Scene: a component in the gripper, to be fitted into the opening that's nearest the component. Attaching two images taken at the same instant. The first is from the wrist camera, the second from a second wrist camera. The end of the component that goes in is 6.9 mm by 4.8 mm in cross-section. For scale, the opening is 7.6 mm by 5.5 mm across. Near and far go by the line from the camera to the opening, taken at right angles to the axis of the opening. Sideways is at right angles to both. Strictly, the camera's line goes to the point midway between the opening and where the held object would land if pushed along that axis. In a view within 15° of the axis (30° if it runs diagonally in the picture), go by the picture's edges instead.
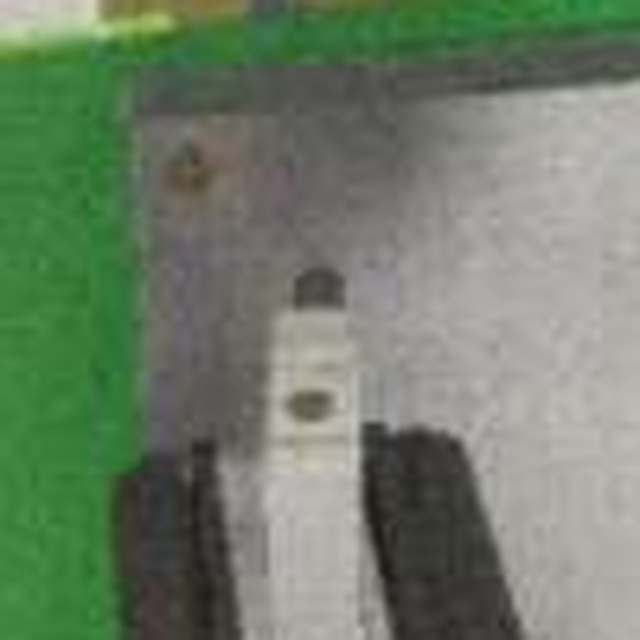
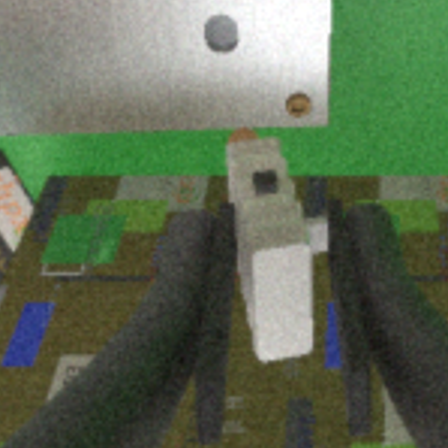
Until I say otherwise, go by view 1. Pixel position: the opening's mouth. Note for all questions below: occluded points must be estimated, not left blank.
(319, 301)
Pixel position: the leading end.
(314, 334)
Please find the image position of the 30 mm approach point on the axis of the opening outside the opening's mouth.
(376, 448)
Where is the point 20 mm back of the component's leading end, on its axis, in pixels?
(315, 468)
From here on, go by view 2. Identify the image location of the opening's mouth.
(221, 34)
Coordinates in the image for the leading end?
(243, 144)
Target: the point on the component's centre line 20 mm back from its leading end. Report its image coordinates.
(264, 228)
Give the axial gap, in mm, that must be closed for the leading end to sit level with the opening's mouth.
20.9 mm
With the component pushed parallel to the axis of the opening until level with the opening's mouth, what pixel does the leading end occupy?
(245, 64)
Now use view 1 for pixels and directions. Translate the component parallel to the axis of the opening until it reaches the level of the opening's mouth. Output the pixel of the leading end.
(281, 244)
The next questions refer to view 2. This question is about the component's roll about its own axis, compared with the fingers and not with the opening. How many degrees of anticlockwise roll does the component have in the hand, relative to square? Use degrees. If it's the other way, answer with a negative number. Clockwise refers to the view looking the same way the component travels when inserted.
0
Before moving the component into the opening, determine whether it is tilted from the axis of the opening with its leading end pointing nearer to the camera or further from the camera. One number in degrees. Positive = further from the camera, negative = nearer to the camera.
6
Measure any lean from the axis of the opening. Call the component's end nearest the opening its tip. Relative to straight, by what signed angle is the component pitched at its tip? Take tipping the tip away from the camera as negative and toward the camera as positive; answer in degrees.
-6°
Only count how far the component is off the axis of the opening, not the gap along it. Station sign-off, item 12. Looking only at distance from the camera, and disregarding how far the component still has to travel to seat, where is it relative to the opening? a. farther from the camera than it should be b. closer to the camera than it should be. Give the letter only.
a
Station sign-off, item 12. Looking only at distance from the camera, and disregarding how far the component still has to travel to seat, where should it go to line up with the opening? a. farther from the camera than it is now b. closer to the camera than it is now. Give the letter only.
b
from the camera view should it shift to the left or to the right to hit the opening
to the left
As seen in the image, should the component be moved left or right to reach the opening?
Left
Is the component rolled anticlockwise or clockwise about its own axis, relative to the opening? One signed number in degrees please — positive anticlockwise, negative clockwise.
0
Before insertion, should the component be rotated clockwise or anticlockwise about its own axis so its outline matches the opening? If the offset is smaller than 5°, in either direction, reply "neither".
neither
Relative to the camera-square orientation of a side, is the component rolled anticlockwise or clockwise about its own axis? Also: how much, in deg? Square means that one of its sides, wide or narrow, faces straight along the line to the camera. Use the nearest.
9° clockwise
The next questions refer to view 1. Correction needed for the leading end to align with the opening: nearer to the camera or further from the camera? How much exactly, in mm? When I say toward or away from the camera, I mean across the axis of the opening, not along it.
7.0 mm further
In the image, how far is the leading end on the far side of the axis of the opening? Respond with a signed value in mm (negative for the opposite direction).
-7.0
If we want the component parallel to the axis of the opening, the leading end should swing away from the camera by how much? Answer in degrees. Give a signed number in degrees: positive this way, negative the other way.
2
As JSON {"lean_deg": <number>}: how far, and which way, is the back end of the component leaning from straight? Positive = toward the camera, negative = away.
{"lean_deg": -2}
